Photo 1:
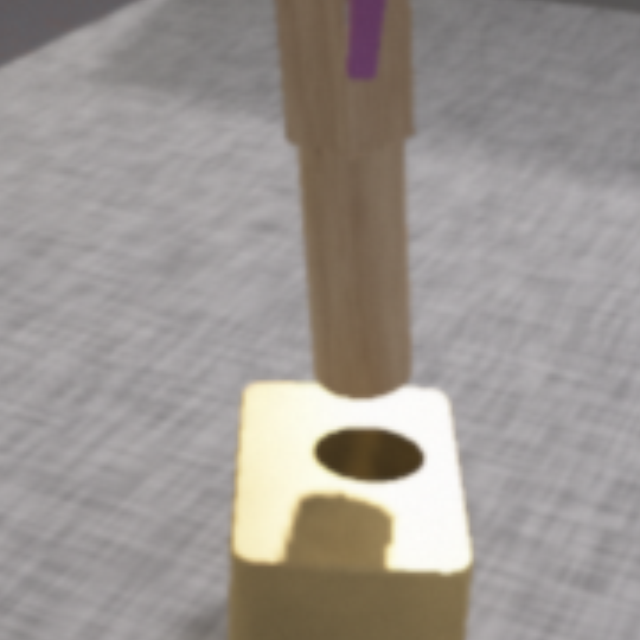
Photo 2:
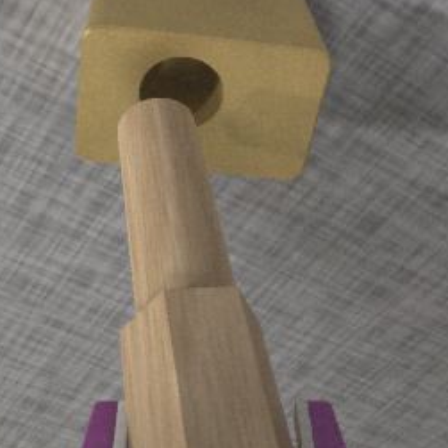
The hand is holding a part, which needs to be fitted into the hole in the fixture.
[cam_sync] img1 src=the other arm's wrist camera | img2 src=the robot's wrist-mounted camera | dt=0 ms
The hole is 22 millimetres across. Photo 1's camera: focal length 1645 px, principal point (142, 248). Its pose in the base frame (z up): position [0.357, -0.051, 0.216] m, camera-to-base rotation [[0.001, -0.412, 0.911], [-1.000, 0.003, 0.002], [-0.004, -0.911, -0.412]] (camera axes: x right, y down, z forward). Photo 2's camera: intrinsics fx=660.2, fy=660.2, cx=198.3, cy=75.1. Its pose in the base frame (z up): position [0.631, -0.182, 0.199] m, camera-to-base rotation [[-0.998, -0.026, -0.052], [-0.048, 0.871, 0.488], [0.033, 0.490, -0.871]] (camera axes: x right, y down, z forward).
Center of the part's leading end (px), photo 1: (362, 371)
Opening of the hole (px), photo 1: (369, 453)
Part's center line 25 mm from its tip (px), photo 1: (356, 261)
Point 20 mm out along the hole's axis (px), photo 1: (374, 361)
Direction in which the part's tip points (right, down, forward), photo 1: [0.11, 0.84, 0.53]
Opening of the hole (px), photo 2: (181, 94)
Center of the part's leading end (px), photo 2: (156, 128)
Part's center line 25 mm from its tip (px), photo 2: (170, 205)
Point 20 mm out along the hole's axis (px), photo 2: (182, 138)
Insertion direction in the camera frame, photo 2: [-0.03, -0.49, 0.87]
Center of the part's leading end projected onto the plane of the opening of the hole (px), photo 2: (157, 97)
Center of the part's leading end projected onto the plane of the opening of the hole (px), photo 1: (358, 437)
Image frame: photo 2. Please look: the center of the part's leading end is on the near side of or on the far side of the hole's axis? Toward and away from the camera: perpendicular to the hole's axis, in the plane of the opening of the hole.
Far side
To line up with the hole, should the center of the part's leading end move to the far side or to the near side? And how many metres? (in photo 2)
Near side, 0.0011 m
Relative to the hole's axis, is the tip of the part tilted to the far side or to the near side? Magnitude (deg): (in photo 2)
Near side, 7°
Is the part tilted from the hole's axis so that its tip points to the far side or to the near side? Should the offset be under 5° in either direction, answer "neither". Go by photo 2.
Near side
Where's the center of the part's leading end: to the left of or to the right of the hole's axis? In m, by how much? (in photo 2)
Left, 0.0062 m
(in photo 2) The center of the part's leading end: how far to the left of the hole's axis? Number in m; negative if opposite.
0.0062
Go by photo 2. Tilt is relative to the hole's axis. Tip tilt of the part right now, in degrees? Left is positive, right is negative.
+8°
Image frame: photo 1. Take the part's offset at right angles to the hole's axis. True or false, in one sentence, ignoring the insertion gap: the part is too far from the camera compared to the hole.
True, it is too far from the camera.
